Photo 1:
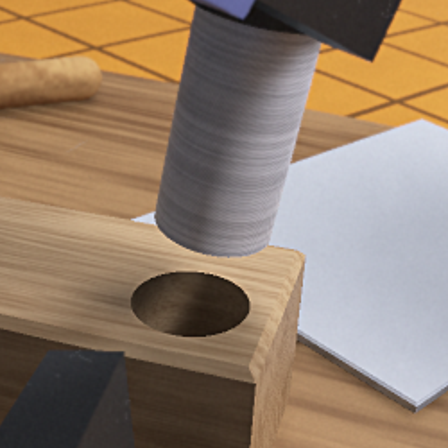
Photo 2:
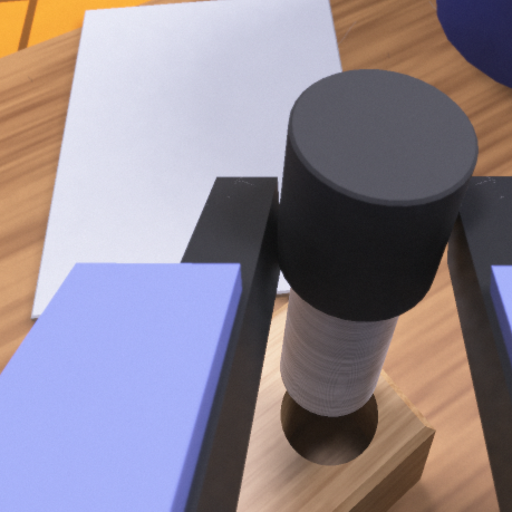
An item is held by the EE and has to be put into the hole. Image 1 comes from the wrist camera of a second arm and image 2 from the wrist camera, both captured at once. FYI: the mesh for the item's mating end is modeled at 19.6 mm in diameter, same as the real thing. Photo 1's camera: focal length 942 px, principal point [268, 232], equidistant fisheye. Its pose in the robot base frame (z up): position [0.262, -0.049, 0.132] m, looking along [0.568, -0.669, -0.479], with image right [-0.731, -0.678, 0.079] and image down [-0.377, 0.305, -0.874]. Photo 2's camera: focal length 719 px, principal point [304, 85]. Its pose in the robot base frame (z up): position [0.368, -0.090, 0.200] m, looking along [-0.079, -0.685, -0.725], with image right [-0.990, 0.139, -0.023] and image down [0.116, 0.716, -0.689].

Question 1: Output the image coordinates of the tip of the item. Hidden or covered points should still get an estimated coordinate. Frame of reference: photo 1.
[212, 224]
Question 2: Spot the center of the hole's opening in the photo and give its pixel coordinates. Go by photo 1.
[190, 302]
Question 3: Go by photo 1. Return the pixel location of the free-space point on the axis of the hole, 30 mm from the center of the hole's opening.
[198, 140]
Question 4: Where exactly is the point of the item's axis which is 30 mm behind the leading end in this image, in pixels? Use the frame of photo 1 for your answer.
[251, 56]
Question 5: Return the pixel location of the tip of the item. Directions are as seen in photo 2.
[329, 366]
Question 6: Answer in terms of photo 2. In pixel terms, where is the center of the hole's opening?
[329, 412]
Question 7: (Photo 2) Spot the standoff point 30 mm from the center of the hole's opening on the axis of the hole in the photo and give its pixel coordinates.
[329, 352]
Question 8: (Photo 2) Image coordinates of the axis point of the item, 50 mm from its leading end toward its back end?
[366, 206]
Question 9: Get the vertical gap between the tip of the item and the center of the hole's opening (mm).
14.1 mm
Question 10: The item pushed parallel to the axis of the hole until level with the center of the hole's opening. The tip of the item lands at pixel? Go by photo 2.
[329, 393]
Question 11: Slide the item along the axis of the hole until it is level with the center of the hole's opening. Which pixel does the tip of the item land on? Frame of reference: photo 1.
[208, 296]
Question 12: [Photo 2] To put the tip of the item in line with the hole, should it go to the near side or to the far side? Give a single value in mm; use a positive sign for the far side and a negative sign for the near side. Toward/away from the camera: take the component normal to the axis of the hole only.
-3.9
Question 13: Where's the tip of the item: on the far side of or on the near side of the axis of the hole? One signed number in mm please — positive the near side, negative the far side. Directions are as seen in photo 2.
-3.9
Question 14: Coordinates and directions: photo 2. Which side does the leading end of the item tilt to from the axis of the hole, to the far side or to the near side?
Near side
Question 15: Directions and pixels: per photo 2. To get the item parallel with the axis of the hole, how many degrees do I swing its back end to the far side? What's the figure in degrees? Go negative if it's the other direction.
-5.3
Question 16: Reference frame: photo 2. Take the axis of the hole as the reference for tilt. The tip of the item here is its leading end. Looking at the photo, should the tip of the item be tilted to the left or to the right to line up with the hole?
To the right.
